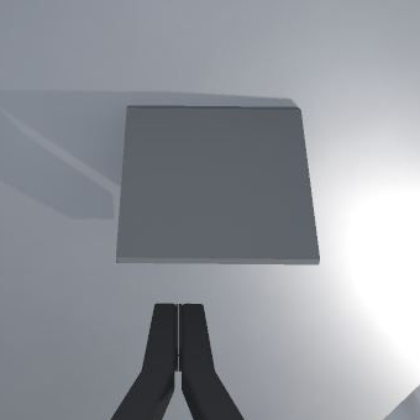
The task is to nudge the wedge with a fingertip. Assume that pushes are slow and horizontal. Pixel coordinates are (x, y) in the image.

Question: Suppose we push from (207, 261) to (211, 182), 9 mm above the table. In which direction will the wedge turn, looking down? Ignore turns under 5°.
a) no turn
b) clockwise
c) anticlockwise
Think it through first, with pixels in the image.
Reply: In the image, it goes mostly up.
The center of mass is at (213, 184). Projected to the push's height, it's at (211, 177).
The push's line passes through the center of mass.
Pushing up, through the center of mass, slides it with almost no turn.
Answer: a
